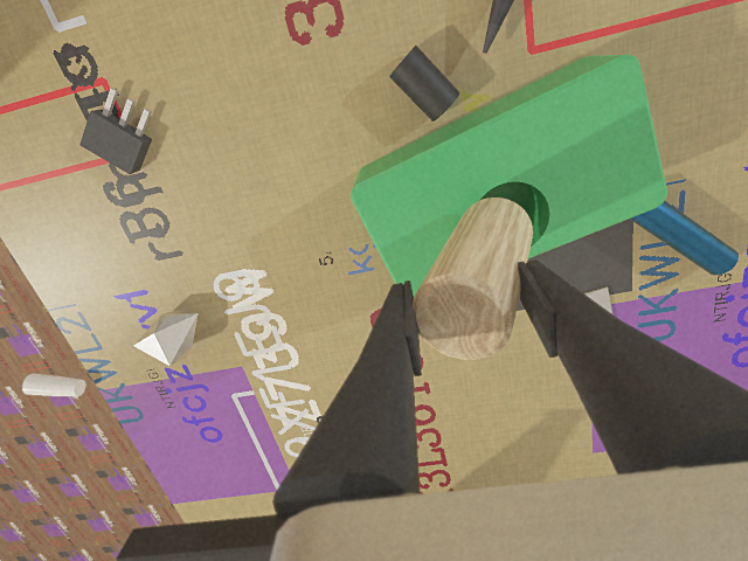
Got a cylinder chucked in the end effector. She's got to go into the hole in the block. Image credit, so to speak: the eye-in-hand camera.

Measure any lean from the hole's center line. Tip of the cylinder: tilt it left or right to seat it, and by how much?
Left by 19°
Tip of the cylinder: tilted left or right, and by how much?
Right by 19°
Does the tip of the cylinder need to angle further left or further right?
Further left
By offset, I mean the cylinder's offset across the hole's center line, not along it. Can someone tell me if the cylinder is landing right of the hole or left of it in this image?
It's landing left of it.
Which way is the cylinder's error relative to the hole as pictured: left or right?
Left
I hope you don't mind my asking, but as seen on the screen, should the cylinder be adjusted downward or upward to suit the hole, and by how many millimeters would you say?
Upward, 2.1 mm
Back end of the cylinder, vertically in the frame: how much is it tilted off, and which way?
3°, down
